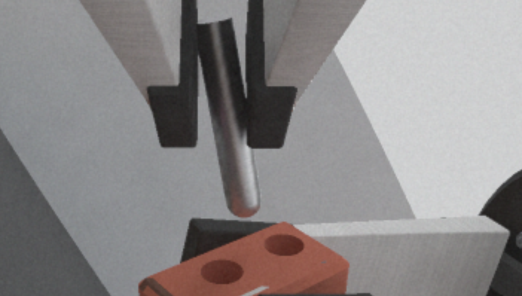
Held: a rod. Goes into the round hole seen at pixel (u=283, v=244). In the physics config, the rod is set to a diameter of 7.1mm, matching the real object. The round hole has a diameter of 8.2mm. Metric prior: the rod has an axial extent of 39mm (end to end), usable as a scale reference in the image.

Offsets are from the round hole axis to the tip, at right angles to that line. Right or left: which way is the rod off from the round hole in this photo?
It's off to the left.
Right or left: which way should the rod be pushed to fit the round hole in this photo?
It should be pushed to the right.
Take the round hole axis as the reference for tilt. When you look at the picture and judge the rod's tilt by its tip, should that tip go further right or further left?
The tip should go further left.
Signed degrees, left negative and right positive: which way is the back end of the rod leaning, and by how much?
-10°
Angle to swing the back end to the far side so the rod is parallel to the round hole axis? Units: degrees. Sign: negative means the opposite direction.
-6
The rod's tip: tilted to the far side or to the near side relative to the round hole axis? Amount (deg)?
6 degrees to the near side
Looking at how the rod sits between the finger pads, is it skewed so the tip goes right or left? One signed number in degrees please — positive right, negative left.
10
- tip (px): (246, 215)
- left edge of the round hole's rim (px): (263, 243)
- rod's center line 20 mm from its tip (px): (229, 118)
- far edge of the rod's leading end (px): (247, 212)
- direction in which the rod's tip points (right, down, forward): [0.17, 0.91, 0.39]
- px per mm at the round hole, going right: 5.0
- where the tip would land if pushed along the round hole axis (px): (245, 243)
